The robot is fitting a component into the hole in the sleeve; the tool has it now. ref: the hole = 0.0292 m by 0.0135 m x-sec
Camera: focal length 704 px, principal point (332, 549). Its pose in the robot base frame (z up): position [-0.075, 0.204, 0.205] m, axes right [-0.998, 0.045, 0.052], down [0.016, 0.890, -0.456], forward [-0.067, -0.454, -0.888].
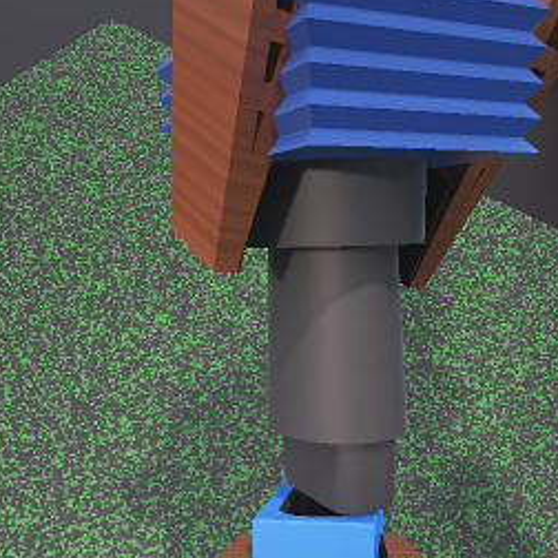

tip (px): (337, 491)
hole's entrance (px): (325, 496)
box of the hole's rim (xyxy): [284, 479, 362, 515]
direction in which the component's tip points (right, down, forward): [0.03, 0.91, 0.41]
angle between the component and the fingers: 25°
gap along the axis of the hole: 2 mm
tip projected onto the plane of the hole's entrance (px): (337, 500)
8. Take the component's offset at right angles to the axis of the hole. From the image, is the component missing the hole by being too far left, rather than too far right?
No
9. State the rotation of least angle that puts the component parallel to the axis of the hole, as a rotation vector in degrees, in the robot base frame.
[5, -2, -2]
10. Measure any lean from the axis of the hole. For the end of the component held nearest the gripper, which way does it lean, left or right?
left
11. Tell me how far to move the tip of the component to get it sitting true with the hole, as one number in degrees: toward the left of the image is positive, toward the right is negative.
2°
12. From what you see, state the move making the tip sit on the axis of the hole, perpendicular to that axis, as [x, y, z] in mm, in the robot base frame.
[2.0, -2.7, -2.6]
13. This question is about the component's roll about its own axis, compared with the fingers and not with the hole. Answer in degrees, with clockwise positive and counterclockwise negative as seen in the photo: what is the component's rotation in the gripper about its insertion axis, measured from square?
+11°
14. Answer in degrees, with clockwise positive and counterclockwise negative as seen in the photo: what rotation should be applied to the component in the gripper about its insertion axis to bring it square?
-11°
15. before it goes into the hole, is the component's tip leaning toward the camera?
no
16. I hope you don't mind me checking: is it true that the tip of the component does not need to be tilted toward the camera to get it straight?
No
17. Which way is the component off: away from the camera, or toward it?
toward
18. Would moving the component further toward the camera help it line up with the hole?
No
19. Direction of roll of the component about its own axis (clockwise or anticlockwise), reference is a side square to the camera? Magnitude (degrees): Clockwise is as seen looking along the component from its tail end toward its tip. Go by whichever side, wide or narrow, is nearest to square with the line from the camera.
29° anticlockwise
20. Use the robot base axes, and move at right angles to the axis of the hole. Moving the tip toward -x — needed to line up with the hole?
no
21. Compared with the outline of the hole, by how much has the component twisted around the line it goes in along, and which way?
Anticlockwise, 36°.
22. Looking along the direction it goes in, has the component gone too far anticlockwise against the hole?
Yes
